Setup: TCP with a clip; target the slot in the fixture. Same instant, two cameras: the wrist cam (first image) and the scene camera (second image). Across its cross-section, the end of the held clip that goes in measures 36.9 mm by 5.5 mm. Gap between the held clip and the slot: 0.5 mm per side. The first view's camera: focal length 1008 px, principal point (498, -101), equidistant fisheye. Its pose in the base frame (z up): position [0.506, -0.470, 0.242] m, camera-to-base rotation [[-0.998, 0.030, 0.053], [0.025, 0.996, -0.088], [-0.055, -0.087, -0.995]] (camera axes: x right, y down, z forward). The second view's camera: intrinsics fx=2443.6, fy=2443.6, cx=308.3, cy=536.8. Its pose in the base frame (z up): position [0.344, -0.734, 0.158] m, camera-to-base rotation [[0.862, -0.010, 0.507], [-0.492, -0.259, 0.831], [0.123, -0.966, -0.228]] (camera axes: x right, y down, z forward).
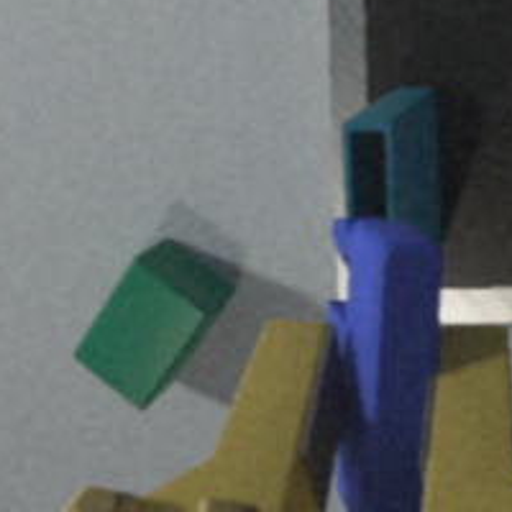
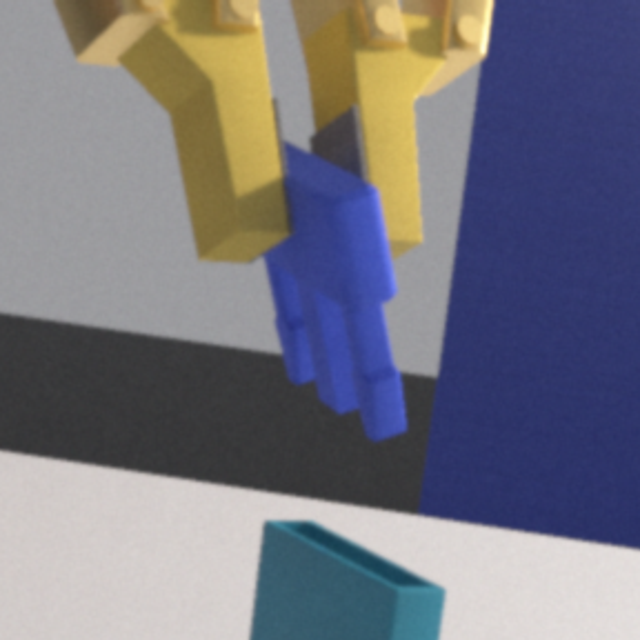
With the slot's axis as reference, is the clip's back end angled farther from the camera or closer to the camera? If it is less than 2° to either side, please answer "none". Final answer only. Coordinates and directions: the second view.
closer
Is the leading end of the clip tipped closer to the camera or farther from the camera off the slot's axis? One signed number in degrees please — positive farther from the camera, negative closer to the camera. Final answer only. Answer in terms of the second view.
14.1
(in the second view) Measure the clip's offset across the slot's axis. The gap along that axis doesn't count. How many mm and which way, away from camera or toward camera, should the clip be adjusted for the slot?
8 mm toward the camera.
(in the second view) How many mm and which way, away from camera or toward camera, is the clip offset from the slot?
8 mm away from the camera.
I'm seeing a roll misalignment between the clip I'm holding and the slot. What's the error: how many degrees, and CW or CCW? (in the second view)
6.4° CW
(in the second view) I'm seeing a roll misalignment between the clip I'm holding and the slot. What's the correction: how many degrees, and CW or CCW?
6.4° CCW
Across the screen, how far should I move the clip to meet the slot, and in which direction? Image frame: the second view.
4 mm to the right
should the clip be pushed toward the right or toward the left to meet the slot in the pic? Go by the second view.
toward the right
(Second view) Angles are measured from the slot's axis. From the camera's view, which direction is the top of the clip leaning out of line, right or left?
Left
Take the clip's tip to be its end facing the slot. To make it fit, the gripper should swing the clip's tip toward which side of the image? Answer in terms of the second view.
Left
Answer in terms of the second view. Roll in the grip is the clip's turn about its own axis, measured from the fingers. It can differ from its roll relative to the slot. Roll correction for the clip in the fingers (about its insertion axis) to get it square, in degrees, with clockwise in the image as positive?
-5.9°
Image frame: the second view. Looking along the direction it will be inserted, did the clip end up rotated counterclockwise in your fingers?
No
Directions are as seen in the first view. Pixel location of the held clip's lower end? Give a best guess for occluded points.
(343, 321)
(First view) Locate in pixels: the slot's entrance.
(371, 235)
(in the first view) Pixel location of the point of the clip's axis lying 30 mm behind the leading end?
(385, 382)
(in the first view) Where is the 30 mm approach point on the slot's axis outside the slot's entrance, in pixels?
(334, 284)
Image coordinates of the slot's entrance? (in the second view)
(351, 552)
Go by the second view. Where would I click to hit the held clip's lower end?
(345, 403)
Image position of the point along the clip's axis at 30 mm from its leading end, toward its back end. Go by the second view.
(309, 220)
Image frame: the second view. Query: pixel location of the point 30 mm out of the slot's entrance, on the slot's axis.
(376, 360)
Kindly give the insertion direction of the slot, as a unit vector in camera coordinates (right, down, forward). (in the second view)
[-0.12, 0.97, 0.23]
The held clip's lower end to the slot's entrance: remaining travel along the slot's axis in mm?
21 mm
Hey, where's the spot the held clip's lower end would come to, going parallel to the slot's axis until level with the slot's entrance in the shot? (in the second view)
(328, 537)
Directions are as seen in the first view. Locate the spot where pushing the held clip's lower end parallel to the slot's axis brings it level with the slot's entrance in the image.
(368, 282)
